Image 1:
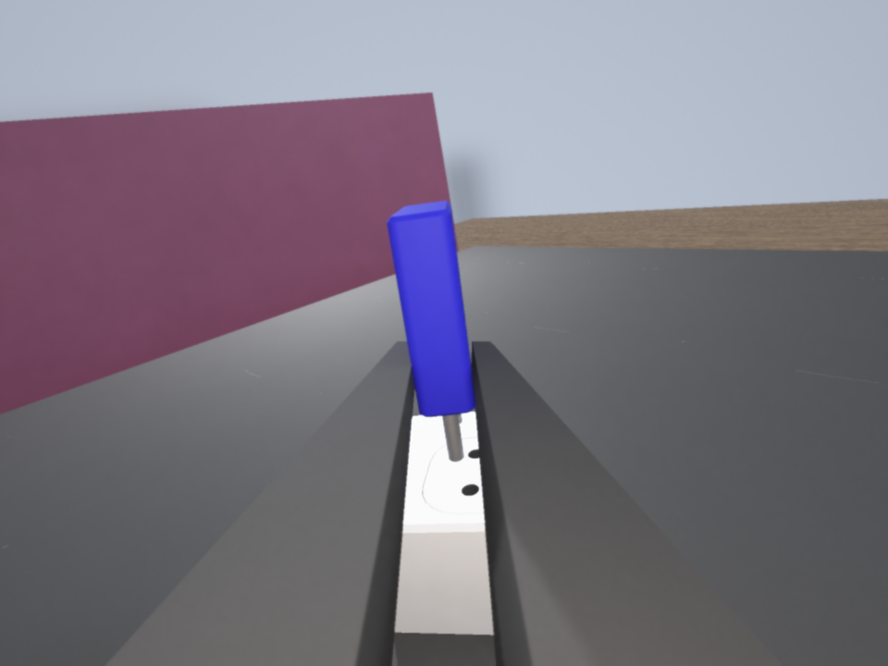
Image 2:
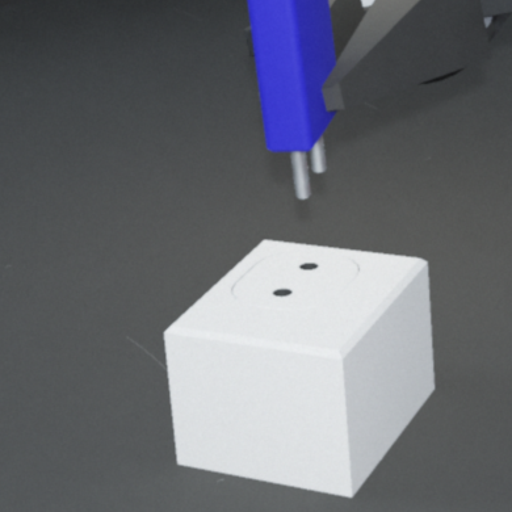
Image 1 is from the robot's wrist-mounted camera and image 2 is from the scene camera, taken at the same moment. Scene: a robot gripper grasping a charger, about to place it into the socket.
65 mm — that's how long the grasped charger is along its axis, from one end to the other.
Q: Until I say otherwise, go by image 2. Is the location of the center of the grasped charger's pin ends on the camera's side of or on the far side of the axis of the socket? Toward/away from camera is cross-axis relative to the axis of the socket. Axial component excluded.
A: Far side

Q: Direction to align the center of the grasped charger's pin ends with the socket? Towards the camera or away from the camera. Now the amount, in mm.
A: Towards, 15.2 mm

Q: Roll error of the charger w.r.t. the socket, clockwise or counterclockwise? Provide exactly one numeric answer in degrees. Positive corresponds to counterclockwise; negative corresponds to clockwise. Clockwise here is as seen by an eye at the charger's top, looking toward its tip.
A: 8.7

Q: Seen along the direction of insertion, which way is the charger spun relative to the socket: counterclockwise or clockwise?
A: It's spun counterclockwise.

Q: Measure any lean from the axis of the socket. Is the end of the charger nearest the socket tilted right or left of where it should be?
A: right
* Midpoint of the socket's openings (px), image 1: [473, 470]
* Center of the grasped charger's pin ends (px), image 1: [456, 439]
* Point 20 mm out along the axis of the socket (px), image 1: [463, 419]
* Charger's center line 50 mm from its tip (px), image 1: [430, 266]
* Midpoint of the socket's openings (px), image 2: [295, 279]
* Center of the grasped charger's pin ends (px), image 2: [311, 183]
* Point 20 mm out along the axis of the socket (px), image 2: [290, 215]
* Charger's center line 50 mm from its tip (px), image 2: [291, 22]
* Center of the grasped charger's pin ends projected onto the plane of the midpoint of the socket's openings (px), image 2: [317, 256]
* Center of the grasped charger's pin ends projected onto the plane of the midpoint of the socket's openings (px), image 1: [468, 505]

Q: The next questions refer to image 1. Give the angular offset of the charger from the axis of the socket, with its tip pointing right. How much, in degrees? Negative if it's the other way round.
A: -2.3

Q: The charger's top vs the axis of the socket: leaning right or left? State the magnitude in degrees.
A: Right, 2.3°
